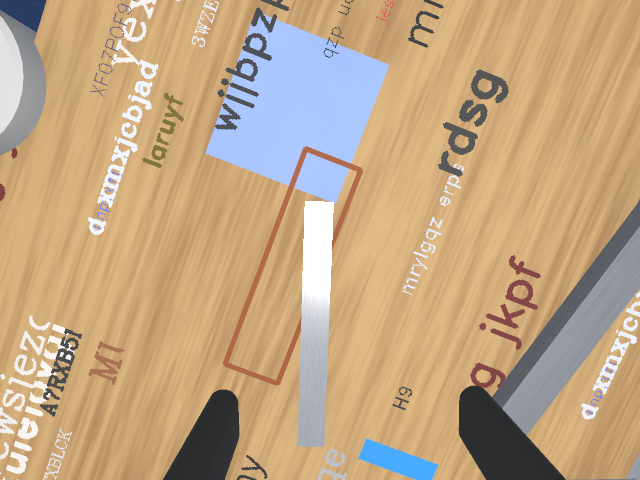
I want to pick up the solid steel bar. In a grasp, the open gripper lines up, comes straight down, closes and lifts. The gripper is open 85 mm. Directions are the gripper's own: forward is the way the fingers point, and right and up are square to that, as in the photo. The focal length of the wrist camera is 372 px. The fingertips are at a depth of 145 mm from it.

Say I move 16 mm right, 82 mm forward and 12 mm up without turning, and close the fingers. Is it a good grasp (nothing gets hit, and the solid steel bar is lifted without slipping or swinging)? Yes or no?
Yes

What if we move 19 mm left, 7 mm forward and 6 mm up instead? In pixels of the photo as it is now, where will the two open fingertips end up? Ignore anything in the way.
(196, 392) and (404, 389)

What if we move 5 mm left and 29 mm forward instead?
(243, 381) and (424, 378)

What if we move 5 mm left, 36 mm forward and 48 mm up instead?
(241, 277) and (420, 274)

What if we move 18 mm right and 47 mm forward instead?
(294, 365) and (459, 362)

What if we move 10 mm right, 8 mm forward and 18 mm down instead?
(268, 445) and (472, 442)

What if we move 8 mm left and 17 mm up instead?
(216, 374) and (436, 371)
